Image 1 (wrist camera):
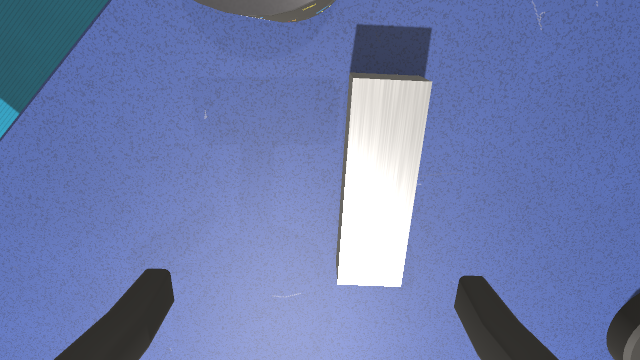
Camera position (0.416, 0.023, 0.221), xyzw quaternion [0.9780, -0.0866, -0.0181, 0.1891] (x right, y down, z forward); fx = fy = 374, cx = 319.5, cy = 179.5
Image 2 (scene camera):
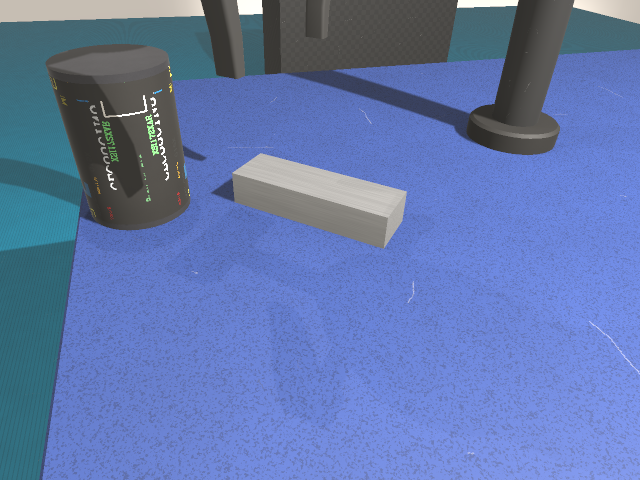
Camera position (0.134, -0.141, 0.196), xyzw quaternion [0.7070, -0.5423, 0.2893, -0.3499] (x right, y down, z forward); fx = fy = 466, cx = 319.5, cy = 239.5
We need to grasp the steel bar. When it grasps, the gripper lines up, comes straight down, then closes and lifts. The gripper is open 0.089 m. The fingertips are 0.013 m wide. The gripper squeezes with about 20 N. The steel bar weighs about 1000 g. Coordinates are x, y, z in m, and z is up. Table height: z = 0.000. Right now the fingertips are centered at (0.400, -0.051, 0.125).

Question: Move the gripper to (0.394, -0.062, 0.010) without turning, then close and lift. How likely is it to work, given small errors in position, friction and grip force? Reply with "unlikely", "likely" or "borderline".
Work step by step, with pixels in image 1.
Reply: Open fingertips: (236, 181) and (383, 185)
Their height above the table: 0.010 m
Way in: a finger hits the steel bar at (401, 185).
Answer: unlikely
